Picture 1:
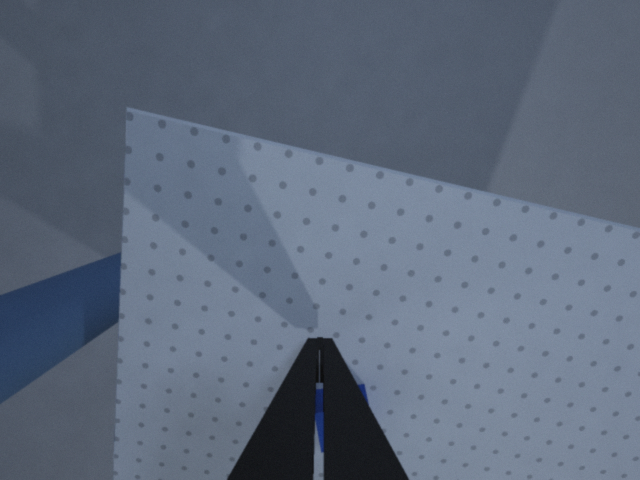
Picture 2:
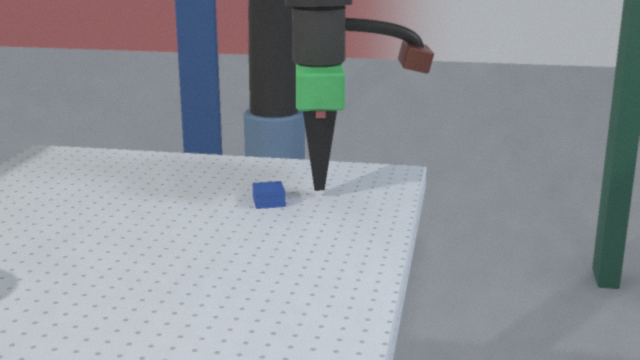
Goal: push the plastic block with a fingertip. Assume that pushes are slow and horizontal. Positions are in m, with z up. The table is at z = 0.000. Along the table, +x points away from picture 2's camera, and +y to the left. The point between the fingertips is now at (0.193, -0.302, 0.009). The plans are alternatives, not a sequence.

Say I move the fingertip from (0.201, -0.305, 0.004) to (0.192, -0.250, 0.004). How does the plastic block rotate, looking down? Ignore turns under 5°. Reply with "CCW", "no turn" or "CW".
CCW

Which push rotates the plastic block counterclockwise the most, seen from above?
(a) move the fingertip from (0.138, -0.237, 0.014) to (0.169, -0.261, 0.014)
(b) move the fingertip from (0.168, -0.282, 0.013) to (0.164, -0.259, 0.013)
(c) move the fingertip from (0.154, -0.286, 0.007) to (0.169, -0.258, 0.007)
(a)

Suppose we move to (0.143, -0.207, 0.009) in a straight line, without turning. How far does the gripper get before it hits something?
About 0.036 m
